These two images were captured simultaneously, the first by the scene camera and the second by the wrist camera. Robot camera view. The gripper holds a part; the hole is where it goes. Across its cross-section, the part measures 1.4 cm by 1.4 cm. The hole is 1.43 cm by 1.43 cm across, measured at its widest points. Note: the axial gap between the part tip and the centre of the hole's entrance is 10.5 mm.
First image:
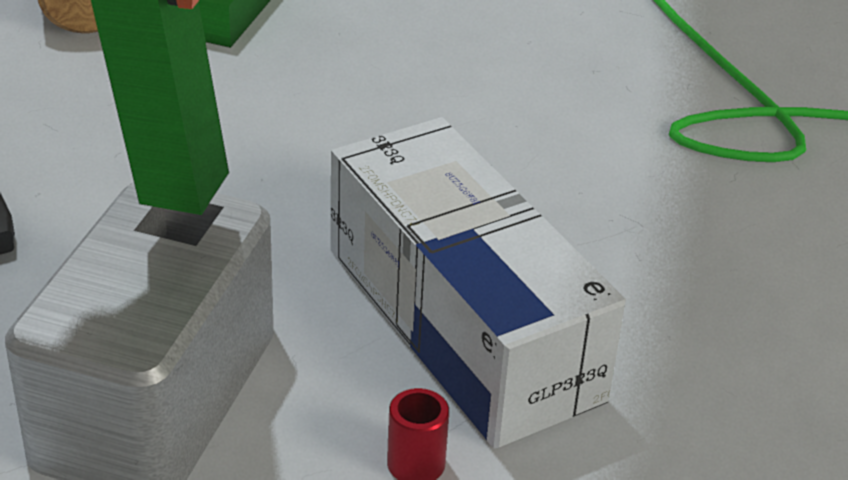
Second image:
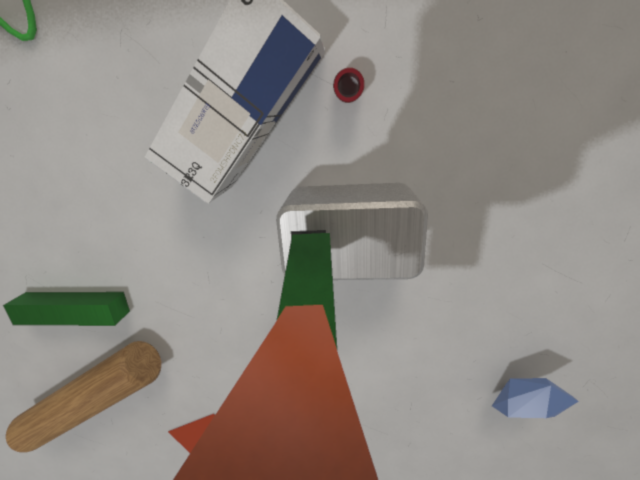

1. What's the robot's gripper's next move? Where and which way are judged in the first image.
Swing the part's tail end 6.0° to the right, pivoting on its tip. Move the part 2 mm to the left and 4 mm away from the viewer. Then slide it straight in.

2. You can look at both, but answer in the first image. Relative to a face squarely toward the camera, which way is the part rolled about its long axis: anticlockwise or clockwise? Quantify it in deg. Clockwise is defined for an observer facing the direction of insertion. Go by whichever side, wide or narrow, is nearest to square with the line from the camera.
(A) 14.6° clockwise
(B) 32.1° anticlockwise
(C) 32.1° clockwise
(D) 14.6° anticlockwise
C
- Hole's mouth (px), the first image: (179, 218)
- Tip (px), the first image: (184, 188)
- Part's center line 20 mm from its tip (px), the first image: (168, 109)
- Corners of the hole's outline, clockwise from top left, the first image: (163, 192), (224, 206), (196, 246), (133, 230)
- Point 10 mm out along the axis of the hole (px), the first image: (176, 180)
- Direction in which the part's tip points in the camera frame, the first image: [0.05, 0.75, 0.66]
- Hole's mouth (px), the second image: (309, 246)
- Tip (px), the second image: (312, 250)
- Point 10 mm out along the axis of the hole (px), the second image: (306, 257)
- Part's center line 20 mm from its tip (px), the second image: (310, 280)
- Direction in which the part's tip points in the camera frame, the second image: [0.00, -0.45, 0.89]
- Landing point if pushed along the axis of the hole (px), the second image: (314, 239)
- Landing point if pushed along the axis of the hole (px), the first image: (187, 228)

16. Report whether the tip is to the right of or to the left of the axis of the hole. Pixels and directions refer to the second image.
Right

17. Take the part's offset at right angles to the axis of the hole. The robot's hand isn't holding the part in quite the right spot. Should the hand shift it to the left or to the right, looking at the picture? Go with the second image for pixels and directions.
It should shift it to the left.
